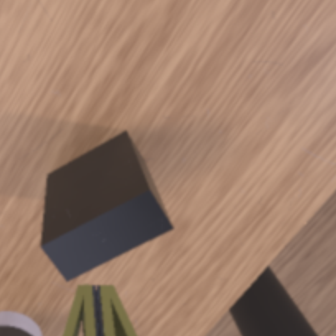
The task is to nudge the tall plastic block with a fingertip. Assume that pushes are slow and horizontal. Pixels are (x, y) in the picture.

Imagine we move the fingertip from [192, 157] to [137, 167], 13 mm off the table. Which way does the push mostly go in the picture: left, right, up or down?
left

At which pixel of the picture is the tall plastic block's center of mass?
[100, 197]

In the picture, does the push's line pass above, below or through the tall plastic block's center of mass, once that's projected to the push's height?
Through it

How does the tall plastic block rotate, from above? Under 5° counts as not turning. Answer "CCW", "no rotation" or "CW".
no rotation
